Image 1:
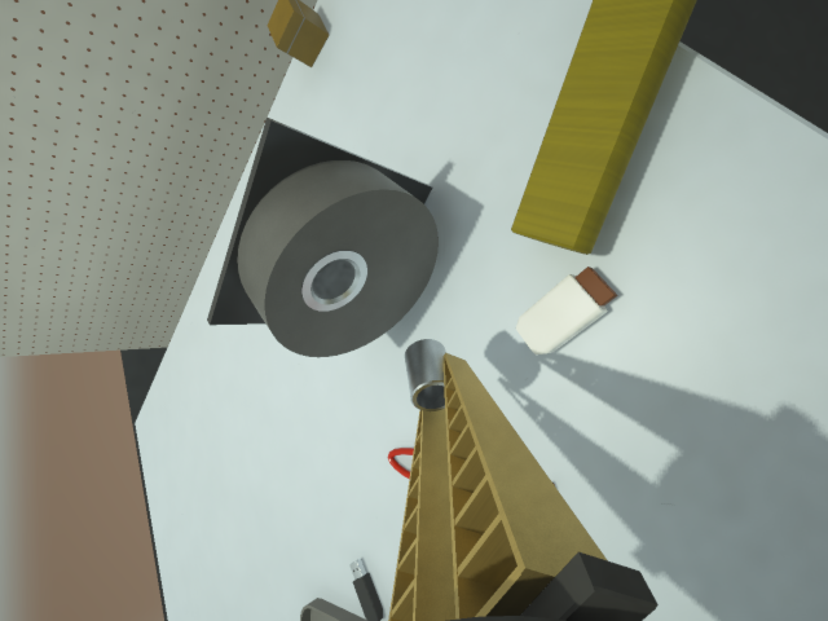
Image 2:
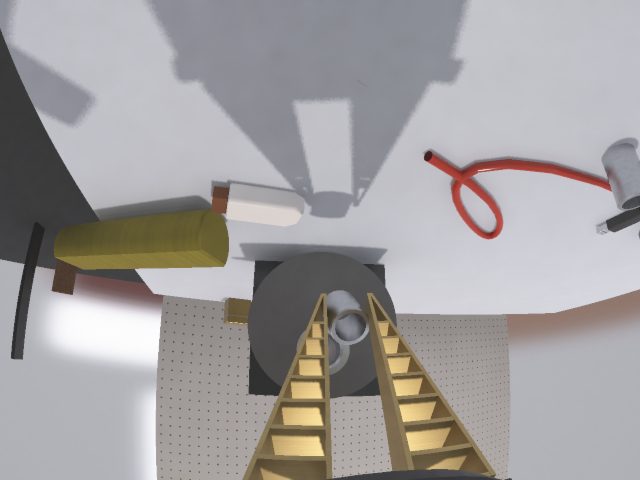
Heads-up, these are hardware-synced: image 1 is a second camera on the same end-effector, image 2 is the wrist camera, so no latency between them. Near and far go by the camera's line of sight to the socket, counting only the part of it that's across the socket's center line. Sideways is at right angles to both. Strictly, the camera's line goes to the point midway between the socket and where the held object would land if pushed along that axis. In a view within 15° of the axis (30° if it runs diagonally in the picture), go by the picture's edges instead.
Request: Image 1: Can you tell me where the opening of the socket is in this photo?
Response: [336, 282]
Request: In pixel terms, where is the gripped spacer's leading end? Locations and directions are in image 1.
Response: [425, 354]
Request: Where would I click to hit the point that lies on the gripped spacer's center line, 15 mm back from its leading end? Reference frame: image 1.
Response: [429, 376]
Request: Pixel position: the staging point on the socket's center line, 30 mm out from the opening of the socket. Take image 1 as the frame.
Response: [365, 315]
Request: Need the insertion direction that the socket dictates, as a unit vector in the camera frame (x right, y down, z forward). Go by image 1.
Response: [-0.60, -0.60, 0.53]
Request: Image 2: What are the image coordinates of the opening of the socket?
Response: [323, 349]
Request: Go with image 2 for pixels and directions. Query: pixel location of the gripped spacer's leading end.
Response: [338, 307]
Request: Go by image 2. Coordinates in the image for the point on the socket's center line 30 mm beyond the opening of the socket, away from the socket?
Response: [326, 348]
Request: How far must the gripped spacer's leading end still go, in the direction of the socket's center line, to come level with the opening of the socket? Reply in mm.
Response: 58.4 mm
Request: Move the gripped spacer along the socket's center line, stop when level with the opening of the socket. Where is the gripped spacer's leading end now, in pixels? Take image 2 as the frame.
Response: [329, 319]
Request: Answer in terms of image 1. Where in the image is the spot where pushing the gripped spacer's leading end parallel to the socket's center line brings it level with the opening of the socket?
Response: [365, 290]
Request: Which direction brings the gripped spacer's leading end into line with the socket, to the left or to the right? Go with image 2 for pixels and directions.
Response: Left
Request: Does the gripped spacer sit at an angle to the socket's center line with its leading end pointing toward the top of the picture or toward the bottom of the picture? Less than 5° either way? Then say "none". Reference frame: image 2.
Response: Up
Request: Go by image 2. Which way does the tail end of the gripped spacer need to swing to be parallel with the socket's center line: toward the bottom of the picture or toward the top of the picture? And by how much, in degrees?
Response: Up, 31°
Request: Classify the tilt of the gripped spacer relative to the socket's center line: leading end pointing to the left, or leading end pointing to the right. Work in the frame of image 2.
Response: Left
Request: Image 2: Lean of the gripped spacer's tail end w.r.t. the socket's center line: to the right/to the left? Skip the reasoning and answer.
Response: Right
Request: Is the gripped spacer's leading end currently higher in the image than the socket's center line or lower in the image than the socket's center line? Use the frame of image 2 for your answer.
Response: Higher
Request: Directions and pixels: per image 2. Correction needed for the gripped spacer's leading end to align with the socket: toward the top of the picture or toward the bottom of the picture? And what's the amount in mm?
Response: Down, 23.3 mm
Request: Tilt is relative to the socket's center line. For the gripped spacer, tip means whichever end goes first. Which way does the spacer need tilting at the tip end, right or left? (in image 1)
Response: Left
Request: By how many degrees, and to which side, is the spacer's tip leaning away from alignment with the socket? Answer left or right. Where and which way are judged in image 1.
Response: 22 degrees, right
